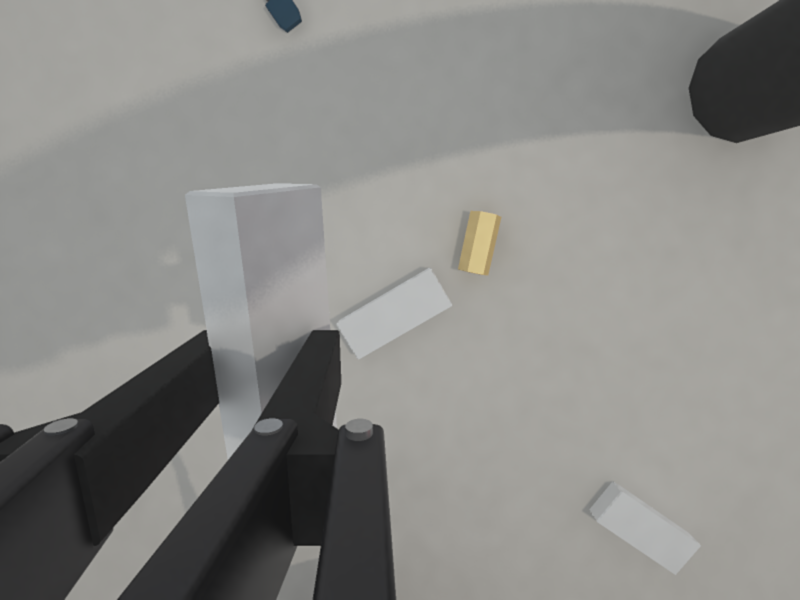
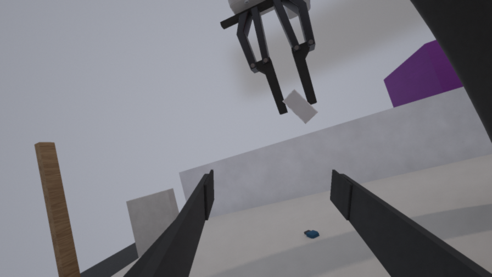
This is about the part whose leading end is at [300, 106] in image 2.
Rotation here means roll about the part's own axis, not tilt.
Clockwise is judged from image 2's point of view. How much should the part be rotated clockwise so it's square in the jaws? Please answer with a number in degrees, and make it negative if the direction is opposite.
27
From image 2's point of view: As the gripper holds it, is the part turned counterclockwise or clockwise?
counterclockwise
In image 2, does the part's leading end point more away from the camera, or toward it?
toward
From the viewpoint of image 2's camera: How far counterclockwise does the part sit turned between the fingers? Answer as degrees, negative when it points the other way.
27
